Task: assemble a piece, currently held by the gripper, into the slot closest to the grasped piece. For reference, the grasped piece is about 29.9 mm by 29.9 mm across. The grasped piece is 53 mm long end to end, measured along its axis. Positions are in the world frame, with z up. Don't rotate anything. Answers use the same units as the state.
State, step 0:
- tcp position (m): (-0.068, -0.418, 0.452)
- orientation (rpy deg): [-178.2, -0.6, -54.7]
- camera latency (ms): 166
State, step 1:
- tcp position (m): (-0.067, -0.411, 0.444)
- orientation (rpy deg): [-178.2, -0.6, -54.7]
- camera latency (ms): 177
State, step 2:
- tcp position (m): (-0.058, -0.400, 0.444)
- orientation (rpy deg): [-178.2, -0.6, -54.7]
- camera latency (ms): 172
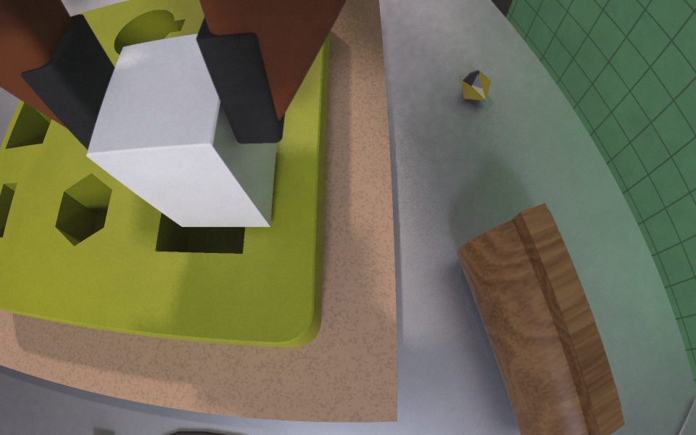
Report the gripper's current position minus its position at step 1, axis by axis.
(0.009, 0.011, 0.000)
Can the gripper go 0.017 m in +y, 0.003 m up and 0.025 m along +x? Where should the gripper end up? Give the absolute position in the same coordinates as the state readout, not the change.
(-0.033, -0.383, 0.447)
